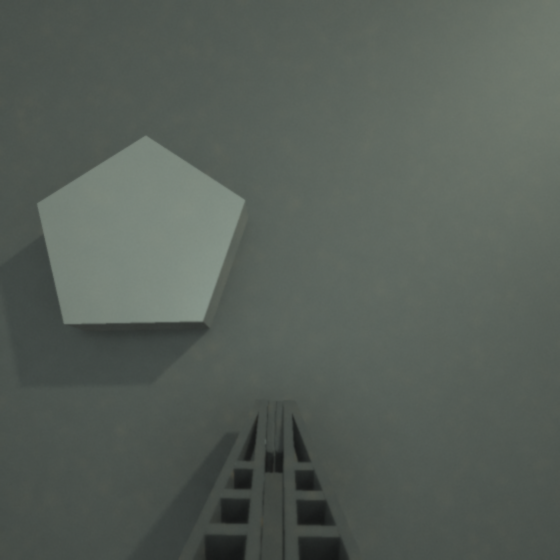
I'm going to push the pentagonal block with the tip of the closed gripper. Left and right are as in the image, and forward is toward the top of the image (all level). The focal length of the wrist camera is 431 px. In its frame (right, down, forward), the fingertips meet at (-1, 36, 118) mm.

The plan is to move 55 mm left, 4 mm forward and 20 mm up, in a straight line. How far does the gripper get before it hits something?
All the way

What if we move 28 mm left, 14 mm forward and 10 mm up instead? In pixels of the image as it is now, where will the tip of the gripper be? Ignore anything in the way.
(167, 356)

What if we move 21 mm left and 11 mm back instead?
(196, 453)

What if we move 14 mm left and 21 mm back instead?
(223, 493)

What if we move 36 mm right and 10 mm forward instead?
(404, 374)

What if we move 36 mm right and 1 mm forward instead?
(405, 405)

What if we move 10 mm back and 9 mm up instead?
(275, 453)
